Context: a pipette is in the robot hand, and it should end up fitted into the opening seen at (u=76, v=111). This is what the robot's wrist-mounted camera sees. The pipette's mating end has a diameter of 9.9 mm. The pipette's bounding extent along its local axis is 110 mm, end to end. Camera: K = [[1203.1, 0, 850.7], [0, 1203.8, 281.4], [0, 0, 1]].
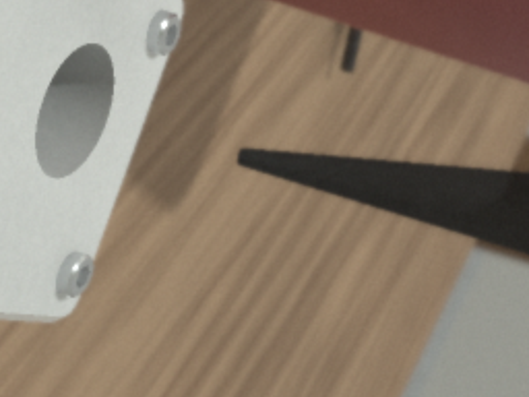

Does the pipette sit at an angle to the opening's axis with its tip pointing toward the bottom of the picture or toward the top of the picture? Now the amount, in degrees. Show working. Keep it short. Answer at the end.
Tip at (240, 156)
20 mm back along its center line: (433, 194)
If it were straight, that would be at (428, 213)
The difference has a component of 20.0 px toward the top of the picture
At about 9.13 px/mm, that's 20.0 / 9.13 = 2.2 mm
Its back end leans asin(2.2 / 20) = 6° that way, so its tip points toward the bottom of the picture
Answer: Down, 6 deg
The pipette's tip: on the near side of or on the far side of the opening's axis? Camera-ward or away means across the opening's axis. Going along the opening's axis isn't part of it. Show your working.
Tip at (240, 156), opening at (76, 111)
Gap along the axis ≈ 11.2 mm
Pushed straight in, it lands at (130, 123)
Its miss has a component of 54.7 px to the far side
Scale that way ≈ 4.54 px/mm
Offset = 54.7 / 4.54 = 12.0 mm
Answer: Far side
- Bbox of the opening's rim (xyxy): [35, 43, 114, 178]
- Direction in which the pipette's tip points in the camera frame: [-0.96, -0.19, -0.20]
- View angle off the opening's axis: 66 deg
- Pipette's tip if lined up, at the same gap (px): (198, 148)
